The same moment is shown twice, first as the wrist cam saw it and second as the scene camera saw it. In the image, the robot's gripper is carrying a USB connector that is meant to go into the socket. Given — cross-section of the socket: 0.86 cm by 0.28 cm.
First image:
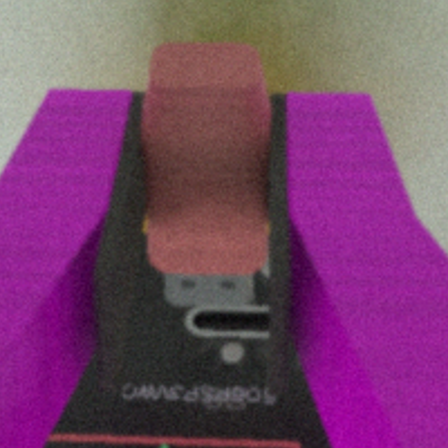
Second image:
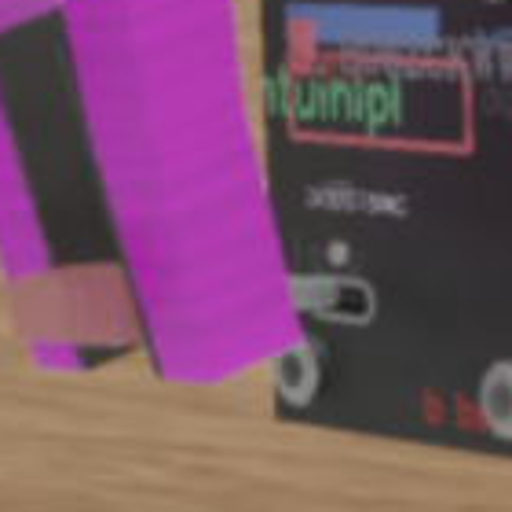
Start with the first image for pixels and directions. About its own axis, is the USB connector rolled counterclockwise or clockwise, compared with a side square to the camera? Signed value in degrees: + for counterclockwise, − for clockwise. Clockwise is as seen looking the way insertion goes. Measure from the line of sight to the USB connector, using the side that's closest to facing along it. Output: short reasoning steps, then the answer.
Across its leading end, its midline runs from (166,296) to (252,298)
Square to the camera, that would run from (166,298) to (252,296)
So it's rolled about 3° clockwise
So: -3
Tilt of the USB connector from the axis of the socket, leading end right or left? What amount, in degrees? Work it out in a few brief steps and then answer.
Leading end at (209,297)
20 mm back along its center line: (206,146)
If it were straight, that would be at (198,138)
The difference has a component of 7.7 px right
At about 11.6 px/mm, that's 7.7 / 11.6 = 0.7 mm
Its tail end leans asin(0.7 / 20) = 2° that way, so its leading end points left
So: 2° left
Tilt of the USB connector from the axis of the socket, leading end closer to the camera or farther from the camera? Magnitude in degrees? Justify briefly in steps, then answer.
Leading end at (209,297)
20 mm back along its center line: (206,146)
If it were straight, that would be at (198,138)
The difference has a component of 8.2 px closer to the camera
At about 7.54 px/mm, that's 8.2 / 7.54 = 1.1 mm
Its tail end leans asin(1.1 / 20) = 3° that way, so its leading end points farther from the camera
So: 3° farther
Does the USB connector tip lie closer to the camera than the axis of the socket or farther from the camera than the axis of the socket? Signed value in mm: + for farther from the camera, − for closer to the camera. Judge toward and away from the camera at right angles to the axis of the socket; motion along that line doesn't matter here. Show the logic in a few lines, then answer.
The first image: leading end at (209,297), socket at (235,321)
The second image: leading end at (313,291), socket at (341,299)
Let g be the gap along the axis, d the offset away from the first image's camera, and s the offset to the right in the first image
s ≈ -2.4 mm
In the first image it looks 2.4 mm out along the axis: 0.67 g + 0.74 d + 0.01 s = 2.4
In the second image it looks -1.0 mm across the axis (down is positive): 1.0 d - 0.04 s = -1.0
Solving: g = 4.8 mm, d = -1.1 mm
So: -1.1
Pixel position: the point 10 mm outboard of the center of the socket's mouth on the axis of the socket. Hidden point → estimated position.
(231,248)
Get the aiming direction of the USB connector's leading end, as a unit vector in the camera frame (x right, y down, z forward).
[-0.01, 0.74, 0.68]
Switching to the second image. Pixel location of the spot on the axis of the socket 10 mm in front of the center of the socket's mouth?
(252,310)
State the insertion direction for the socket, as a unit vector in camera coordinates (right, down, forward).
[0.88, -0.11, 0.47]
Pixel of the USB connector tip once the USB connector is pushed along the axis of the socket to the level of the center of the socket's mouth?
(355,286)
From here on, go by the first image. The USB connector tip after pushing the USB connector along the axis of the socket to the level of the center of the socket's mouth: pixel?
(211,331)
